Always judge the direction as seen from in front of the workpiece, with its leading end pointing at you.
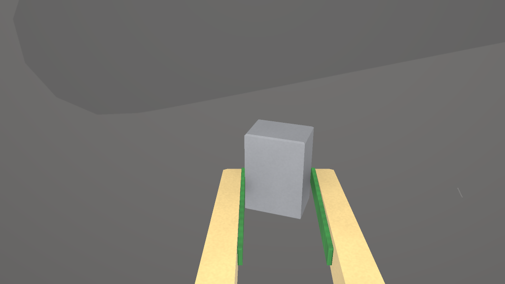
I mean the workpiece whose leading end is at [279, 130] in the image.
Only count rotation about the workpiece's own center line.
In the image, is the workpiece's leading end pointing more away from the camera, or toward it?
Toward

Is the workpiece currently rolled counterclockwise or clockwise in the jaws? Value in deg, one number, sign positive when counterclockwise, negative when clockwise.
-18.9

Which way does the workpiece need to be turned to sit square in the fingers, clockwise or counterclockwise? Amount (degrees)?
18.9 degrees counterclockwise
